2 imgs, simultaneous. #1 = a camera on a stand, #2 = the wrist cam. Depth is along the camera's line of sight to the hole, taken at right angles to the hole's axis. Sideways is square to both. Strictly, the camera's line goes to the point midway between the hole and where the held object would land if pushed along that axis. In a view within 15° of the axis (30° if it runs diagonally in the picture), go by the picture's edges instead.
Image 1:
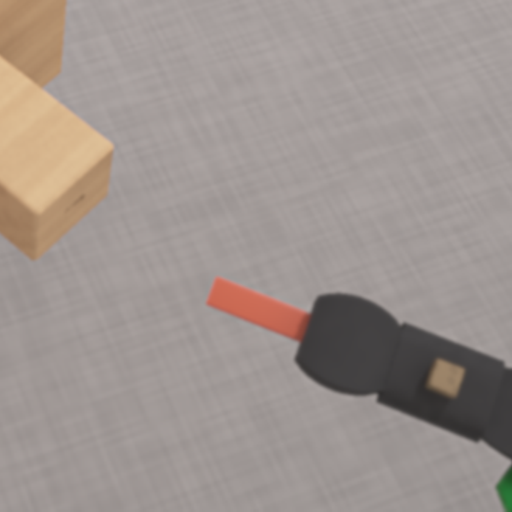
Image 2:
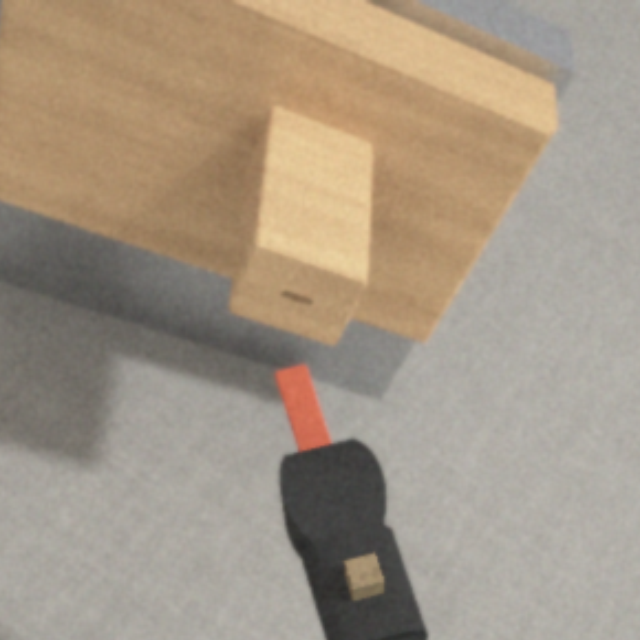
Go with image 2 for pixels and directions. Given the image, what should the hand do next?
Tilt the gripped piece's rear end 19° to the left and 7° toward the viewer, pivoting on its tip. Turn it 23° clockwise, as seen from its rear end. Move the gripped piece 10.9 mm away from the viewer. Then slide it straight in.
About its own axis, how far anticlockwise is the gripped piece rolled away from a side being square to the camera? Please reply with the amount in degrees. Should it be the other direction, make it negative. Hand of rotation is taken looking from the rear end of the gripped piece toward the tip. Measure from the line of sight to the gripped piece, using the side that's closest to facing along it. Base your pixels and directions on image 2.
-8
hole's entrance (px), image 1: (74, 204)
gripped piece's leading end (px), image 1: (210, 290)
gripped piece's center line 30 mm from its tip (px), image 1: (466, 392)
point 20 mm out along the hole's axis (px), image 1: (195, 303)
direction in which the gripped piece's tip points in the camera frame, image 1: [-0.92, -0.33, 0.21]
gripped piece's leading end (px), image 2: (290, 370)
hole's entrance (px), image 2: (296, 298)
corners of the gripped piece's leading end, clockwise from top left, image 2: (274, 371), (306, 364), (306, 368), (274, 376)
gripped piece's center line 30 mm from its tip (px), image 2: (372, 625)
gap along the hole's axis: 23.0 mm
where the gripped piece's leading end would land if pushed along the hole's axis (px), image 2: (303, 224)
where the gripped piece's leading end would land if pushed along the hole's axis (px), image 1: (63, 171)
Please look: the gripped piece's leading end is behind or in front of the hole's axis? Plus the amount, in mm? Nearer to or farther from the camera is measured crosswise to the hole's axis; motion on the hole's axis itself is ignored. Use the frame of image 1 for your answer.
in front, 10.7 mm
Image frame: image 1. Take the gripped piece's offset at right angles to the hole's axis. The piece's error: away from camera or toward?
Toward the camera.
